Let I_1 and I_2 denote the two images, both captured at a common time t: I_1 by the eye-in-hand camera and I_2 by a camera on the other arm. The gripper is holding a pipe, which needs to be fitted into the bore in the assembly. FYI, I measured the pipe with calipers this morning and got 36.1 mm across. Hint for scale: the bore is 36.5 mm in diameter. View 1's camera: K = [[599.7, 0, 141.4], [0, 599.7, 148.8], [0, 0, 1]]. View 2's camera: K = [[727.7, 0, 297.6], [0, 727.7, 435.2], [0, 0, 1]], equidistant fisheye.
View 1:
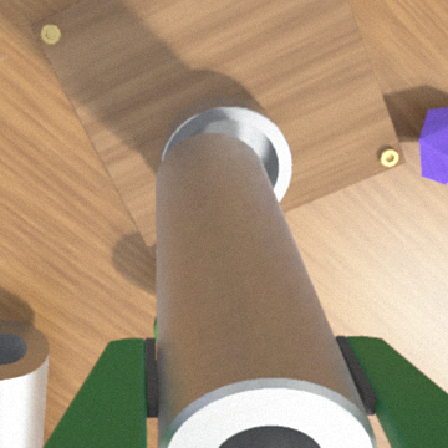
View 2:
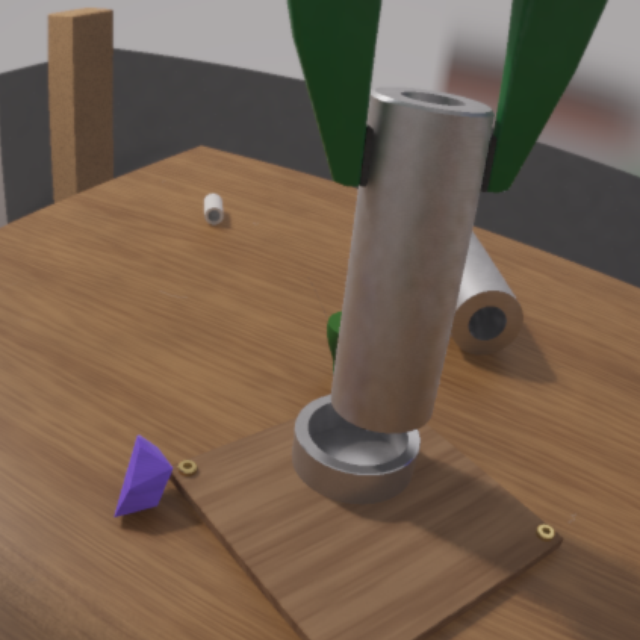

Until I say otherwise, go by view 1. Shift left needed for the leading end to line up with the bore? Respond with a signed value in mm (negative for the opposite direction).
-6.4
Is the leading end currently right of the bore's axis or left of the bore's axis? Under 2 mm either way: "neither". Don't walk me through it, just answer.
left
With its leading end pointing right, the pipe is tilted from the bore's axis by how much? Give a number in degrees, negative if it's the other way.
1
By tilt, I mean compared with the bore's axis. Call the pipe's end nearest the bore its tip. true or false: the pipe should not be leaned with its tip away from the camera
false
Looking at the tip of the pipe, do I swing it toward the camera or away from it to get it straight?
Away
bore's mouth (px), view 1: [226, 170]
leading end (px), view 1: [210, 184]
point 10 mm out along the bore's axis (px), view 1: [230, 181]
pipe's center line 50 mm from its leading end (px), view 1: [228, 272]
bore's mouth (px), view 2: [358, 430]
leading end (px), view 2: [381, 402]
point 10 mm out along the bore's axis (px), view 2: [362, 408]
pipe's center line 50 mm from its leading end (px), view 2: [405, 271]
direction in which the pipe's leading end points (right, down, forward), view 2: [-0.09, 0.80, 0.59]
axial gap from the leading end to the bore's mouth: 12.3 mm
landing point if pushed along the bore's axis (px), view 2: [376, 429]
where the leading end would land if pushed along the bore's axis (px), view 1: [207, 170]
